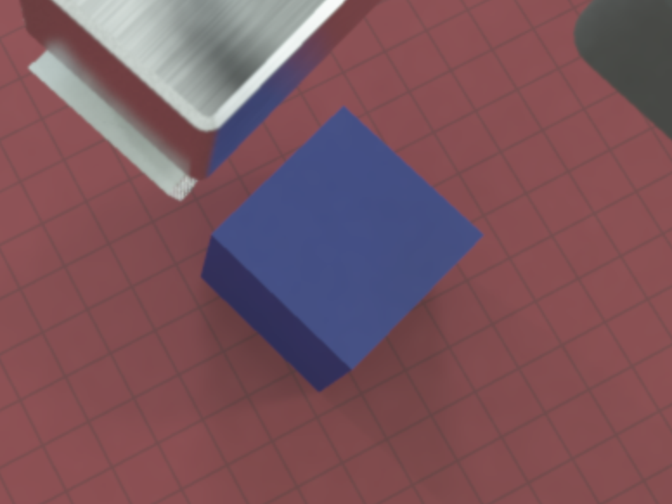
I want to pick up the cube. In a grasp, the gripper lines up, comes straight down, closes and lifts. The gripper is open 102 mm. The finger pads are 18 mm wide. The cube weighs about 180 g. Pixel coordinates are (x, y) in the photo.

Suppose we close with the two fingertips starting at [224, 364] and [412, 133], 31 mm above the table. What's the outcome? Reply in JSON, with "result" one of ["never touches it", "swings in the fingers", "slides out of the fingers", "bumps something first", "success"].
{"result": "success"}
